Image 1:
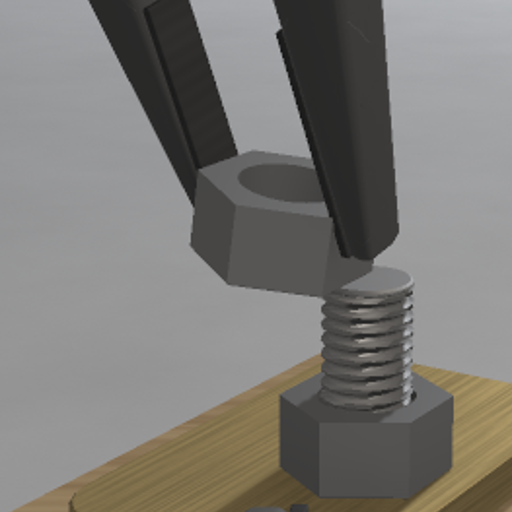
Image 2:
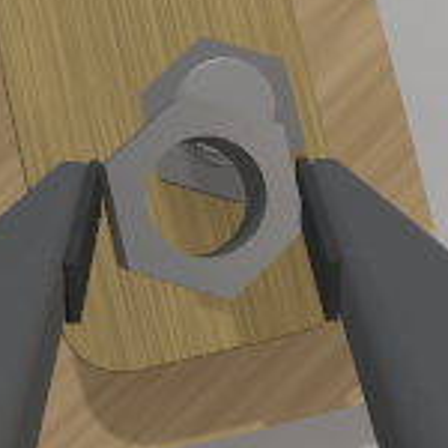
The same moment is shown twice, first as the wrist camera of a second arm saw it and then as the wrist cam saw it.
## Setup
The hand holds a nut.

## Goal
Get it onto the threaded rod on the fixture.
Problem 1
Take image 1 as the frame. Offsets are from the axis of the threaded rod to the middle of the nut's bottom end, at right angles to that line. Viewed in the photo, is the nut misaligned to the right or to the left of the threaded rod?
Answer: Left
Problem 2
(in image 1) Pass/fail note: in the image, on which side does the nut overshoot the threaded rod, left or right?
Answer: Left
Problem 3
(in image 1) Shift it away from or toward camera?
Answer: Away
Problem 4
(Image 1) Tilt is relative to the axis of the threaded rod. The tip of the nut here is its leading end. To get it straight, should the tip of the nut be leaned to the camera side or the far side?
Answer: Lean it 7° to the camera side.
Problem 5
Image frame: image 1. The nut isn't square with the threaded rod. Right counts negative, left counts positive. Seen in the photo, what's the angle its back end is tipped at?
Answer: -7°
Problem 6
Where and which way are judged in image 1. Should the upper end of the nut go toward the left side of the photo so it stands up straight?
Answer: Yes
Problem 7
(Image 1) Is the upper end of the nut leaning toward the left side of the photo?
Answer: No
